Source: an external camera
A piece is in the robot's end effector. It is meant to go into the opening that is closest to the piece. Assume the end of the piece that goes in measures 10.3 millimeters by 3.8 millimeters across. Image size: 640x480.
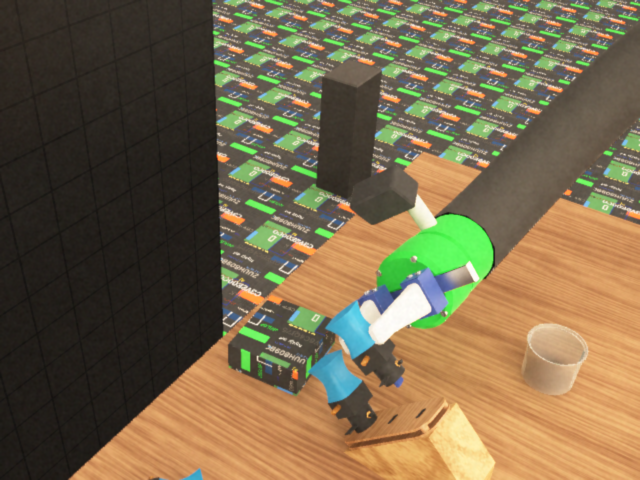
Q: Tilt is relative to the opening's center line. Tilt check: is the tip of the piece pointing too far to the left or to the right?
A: right
